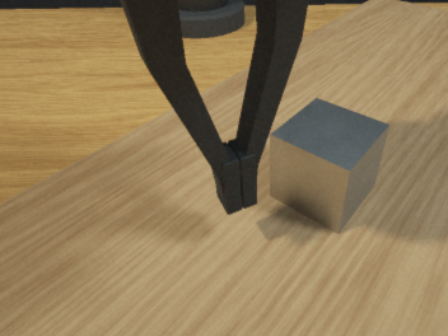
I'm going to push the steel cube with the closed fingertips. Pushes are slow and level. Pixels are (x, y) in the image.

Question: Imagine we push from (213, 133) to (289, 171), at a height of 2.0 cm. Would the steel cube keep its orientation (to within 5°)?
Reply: No.
